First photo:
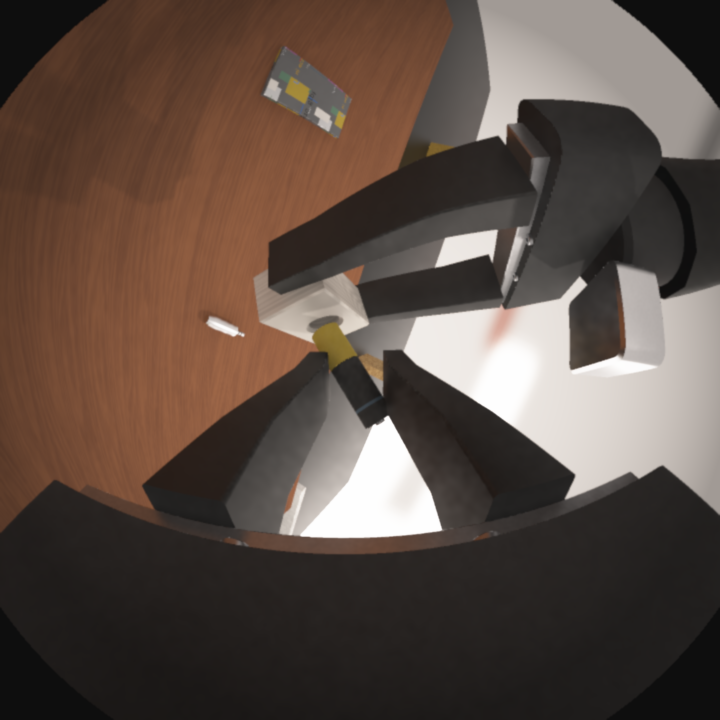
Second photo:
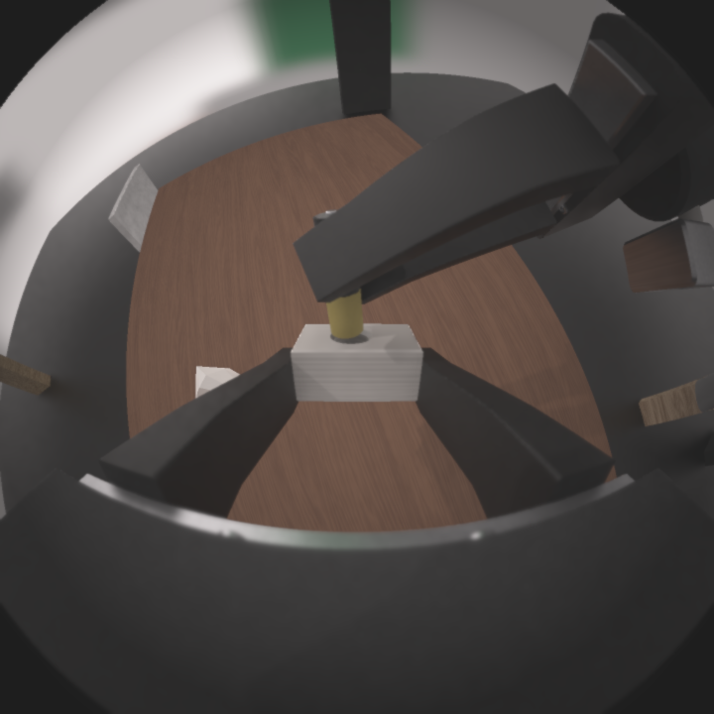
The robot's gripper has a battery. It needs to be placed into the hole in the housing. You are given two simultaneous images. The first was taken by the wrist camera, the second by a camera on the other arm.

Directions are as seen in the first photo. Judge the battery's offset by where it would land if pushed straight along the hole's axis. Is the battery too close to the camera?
No.
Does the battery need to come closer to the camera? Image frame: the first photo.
Yes.
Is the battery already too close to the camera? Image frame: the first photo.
No
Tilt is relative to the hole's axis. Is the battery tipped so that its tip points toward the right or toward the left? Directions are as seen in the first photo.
Its tip points toward the left.
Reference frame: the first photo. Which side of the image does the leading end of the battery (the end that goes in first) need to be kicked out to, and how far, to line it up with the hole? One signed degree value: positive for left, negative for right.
-15°
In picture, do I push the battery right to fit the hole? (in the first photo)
Yes
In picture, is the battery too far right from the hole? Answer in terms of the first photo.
No
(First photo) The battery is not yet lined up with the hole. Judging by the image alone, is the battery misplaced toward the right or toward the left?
Toward the left
